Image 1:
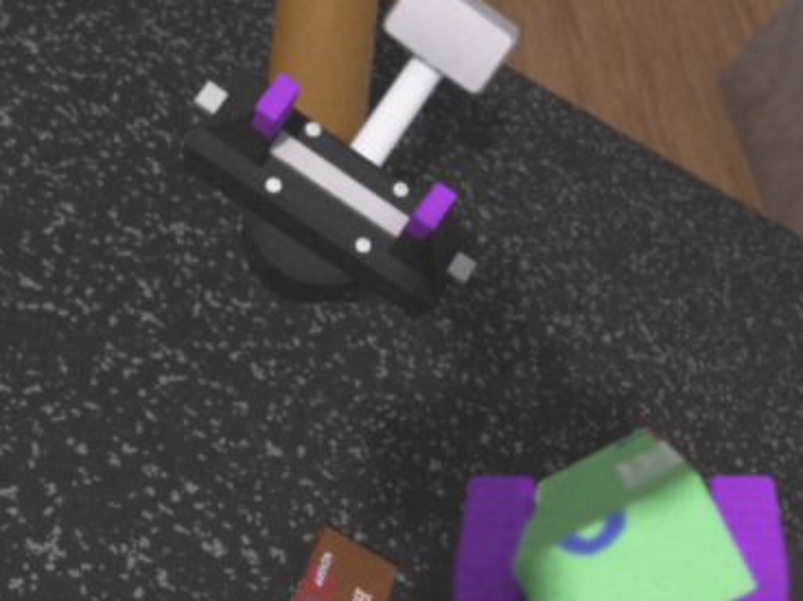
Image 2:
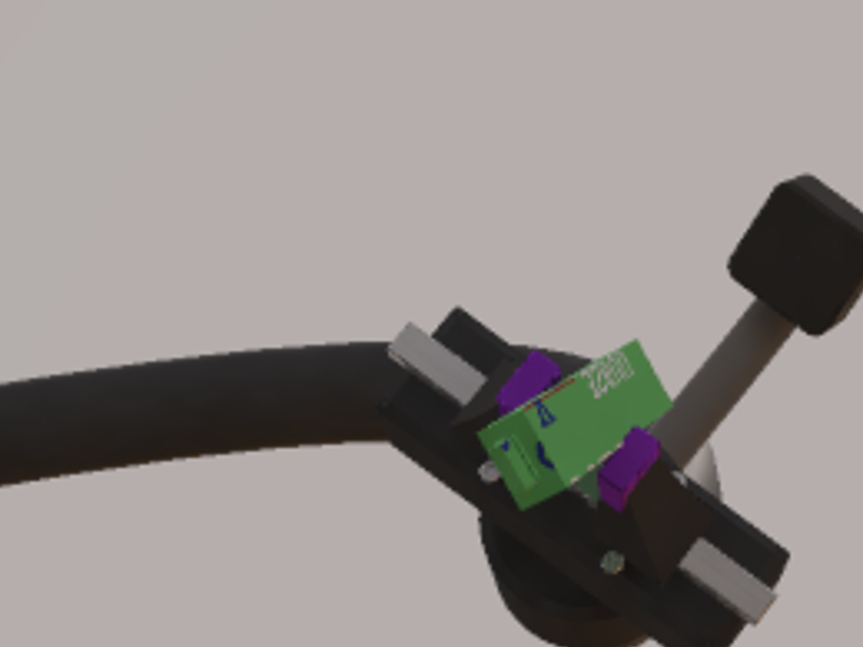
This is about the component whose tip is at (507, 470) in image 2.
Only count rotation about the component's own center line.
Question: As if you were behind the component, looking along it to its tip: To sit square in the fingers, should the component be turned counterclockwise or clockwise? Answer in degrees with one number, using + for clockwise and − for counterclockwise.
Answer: 27
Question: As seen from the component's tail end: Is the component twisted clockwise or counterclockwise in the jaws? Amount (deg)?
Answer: Counterclockwise, 27°
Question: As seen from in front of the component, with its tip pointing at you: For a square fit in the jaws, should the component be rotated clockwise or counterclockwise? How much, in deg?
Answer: Counterclockwise, 27°
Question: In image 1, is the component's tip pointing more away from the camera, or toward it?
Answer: Away
